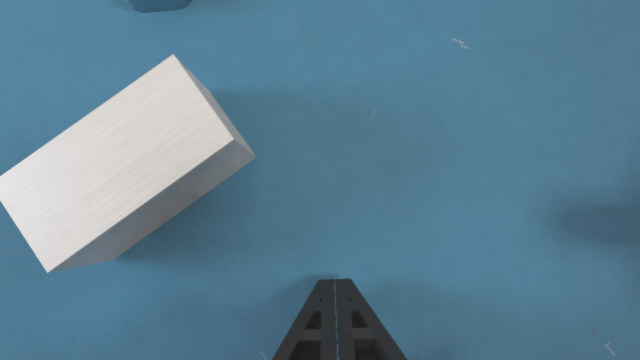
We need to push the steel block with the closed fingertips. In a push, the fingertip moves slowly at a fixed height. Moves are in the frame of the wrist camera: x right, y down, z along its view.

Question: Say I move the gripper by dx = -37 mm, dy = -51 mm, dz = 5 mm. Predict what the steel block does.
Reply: It slides, and turns counterclockwise by about 45° (seen from above).

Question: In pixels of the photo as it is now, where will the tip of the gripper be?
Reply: (200, 101)

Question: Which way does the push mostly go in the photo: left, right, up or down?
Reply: up

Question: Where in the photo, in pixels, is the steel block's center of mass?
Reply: (139, 168)

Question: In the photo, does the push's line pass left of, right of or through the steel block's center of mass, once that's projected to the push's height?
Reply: Right of it
